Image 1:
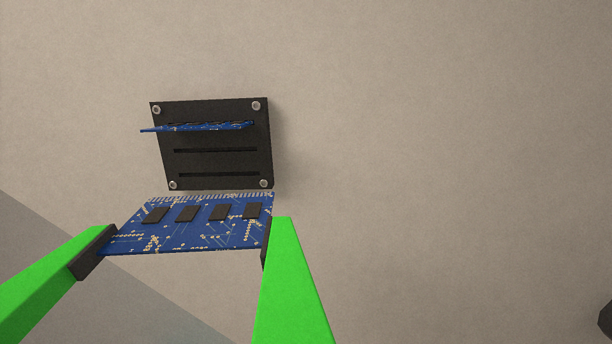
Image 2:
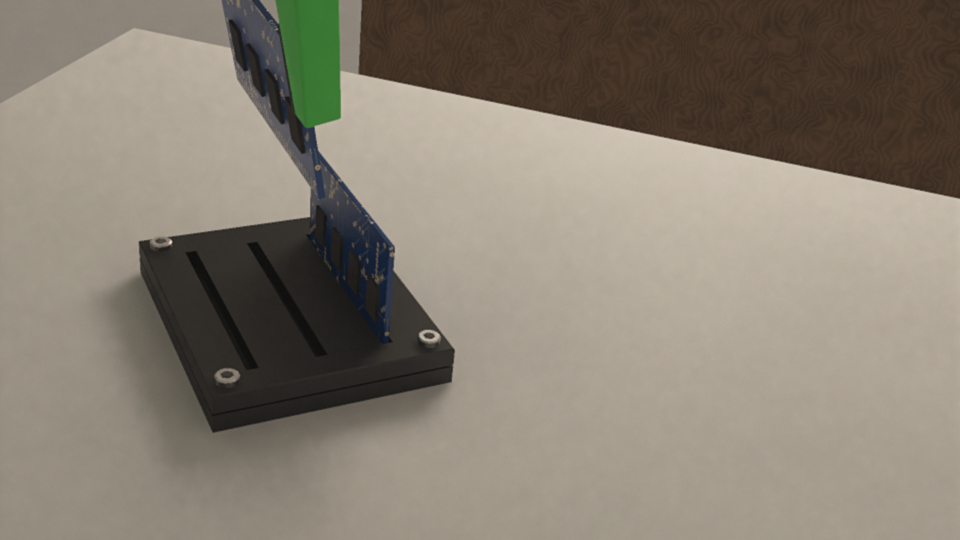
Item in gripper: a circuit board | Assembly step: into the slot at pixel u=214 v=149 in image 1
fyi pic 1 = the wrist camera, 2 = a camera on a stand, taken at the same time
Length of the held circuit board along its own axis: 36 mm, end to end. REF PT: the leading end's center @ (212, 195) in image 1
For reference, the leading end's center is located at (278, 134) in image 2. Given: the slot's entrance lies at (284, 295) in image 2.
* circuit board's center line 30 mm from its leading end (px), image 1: (187, 239)
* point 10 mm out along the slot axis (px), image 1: (208, 152)
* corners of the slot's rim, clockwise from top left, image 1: (173, 148), (256, 146), (257, 151), (174, 153)
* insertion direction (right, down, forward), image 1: [0.06, -0.30, 0.95]
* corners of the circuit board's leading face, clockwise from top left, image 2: (238, 81), (244, 80), (324, 195), (317, 198)
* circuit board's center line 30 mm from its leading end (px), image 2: (257, 21)
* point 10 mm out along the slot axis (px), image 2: (284, 265)
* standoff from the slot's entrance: 62.6 mm
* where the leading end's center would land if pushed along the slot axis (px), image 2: (276, 347)
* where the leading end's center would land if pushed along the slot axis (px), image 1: (248, 162)
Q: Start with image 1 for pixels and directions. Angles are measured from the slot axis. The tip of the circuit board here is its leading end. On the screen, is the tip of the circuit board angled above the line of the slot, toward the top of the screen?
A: Yes
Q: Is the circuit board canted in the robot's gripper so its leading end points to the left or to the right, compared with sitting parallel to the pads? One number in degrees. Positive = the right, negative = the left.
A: 0
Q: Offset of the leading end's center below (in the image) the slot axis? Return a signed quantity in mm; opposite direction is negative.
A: +9.2
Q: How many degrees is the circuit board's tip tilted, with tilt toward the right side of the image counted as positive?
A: -4°
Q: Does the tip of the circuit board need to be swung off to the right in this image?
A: Yes.
